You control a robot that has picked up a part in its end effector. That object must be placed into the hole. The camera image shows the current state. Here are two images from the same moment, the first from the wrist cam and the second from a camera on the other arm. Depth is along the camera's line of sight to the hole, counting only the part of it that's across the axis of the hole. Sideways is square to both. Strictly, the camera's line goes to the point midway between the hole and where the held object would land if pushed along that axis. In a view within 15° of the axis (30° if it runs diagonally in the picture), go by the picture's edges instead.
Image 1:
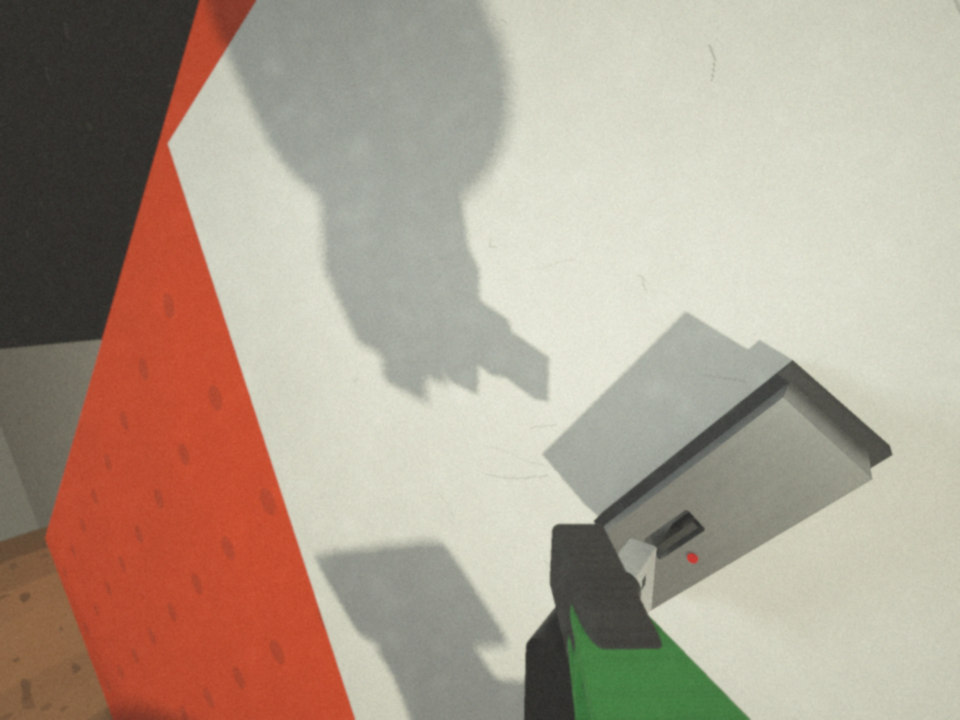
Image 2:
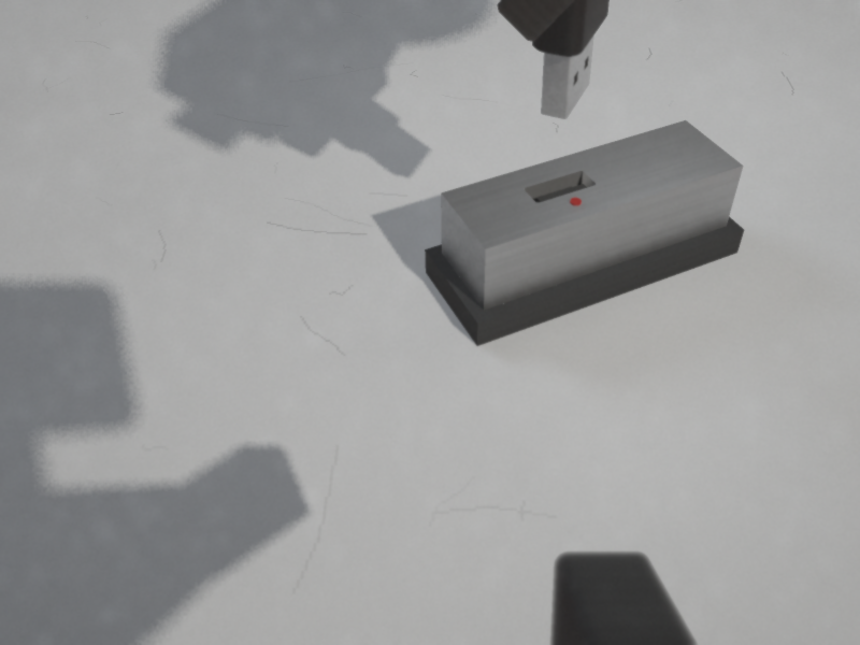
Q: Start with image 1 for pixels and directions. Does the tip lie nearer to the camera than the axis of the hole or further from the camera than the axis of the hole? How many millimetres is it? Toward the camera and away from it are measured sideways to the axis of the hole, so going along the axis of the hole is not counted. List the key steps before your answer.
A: Image 1: tip at (641, 573), hole at (672, 535)
Image 2: tip at (565, 99), hole at (560, 186)
Let g be the gap along the axis, d the offset away from image 1's camera, and s the offset to the right in image 1
s ≈ -1.0 mm
In image 1 it looks 8.4 mm out along the axis: 0.51 g + 0.86 d + 0.01 s = 8.4
In image 2 it looks 14.3 mm out along the axis: 0.81 g - 0.46 d - 0.36 s = 14.3
Solving: g = 17.0 mm, d = -0.3 mm
Final answer: Nearer, 0.3 mm
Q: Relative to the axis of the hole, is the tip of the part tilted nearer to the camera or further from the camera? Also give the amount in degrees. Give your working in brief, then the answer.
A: If it were straight, the part would be seen about 36° from end-on
It's seen about 37° from end-on
Its back end leans 37 - 36 = 1° further from the camera, so its tip points nearer to the camera
Final answer: Nearer, 1°
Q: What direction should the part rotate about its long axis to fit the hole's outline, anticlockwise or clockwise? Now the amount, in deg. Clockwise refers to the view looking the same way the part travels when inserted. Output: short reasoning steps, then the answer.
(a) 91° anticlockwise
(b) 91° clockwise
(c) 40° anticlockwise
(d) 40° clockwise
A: Across its tip, its midline runs from (628, 568) to (654, 578)
Matched to the hole, that would run from (631, 562) to (650, 584)
So it's rolled about 40° anticlockwise
Final answer: d
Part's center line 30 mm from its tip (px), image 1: (556, 698)
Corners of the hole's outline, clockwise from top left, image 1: (642, 540), (686, 508), (706, 529), (659, 560)
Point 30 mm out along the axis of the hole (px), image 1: (617, 623)
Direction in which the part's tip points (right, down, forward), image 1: [0.59, -0.17, 0.78]
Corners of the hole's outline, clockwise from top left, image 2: (523, 188), (582, 170), (597, 184), (536, 203)
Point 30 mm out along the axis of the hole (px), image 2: (576, 28)
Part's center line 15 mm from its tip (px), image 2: (571, 13)
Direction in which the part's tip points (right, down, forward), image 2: [0.04, 0.70, 0.71]
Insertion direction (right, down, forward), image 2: [0.02, 0.71, 0.70]
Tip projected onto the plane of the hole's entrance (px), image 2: (557, 183)
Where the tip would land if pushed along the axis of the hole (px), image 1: (668, 530)
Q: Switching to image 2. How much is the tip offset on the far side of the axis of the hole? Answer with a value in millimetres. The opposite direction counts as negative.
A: 0.9
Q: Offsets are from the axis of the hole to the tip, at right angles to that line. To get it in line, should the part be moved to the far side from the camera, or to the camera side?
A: To the camera side, 0.9 mm.
